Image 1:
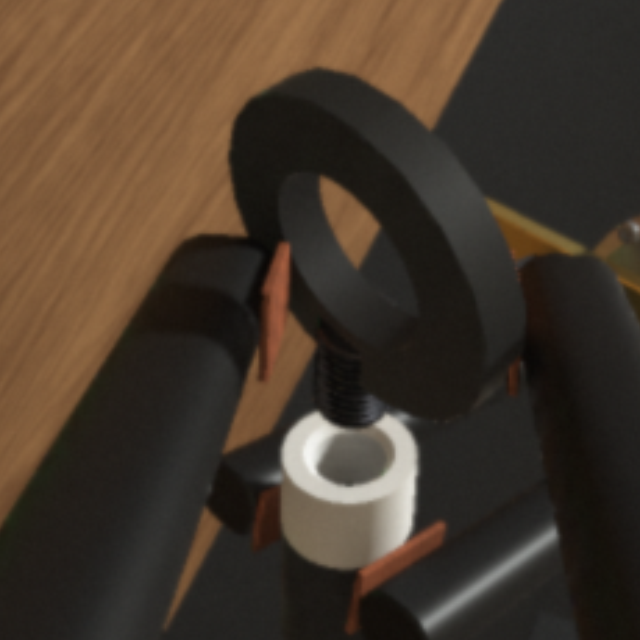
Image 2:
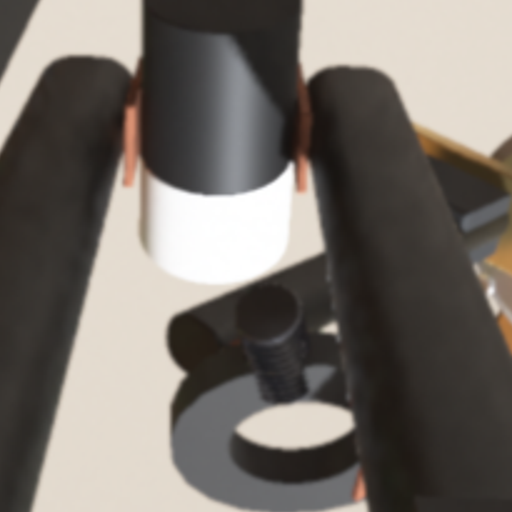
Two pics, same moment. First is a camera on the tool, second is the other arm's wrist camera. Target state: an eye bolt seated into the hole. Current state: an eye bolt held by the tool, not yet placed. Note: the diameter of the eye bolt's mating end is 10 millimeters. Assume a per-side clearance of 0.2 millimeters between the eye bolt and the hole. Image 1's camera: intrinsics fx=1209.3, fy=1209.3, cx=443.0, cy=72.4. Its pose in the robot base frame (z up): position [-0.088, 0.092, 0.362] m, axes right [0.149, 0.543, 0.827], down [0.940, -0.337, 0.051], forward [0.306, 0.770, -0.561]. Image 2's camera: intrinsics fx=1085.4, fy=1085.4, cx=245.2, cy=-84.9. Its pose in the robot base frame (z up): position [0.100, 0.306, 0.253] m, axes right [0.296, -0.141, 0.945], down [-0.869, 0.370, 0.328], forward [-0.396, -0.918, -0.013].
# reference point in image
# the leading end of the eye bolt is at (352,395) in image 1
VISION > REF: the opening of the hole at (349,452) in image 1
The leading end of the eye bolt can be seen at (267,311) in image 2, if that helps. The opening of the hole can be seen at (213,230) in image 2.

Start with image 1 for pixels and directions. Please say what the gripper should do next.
Tilt the eye bolt's tail end 17 deg away from the camera, pivoting on its tip. Shift the eye bolt 12 mm away from the camera. Then slide it straight in.
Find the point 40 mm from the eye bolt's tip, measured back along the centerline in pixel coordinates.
(373,177)
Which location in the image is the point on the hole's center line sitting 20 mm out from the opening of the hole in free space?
(354,336)
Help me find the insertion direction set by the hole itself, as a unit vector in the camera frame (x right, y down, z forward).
[-0.07, 0.90, 0.44]
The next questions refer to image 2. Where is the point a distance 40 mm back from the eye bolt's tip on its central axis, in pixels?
(308,465)
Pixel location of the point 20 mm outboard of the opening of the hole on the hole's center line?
(207,353)
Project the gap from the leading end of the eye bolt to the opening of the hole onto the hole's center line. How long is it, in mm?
20 mm
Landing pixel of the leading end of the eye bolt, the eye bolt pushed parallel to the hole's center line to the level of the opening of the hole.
(275,192)
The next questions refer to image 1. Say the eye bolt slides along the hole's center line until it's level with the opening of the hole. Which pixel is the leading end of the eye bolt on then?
(347,517)
